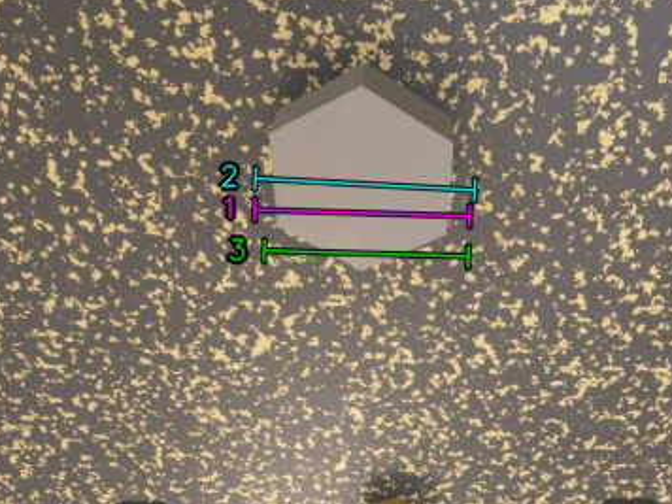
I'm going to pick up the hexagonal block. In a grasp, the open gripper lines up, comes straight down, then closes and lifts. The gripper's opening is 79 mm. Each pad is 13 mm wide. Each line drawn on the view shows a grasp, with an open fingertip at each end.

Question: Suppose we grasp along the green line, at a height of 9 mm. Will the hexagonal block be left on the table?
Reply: Yes.
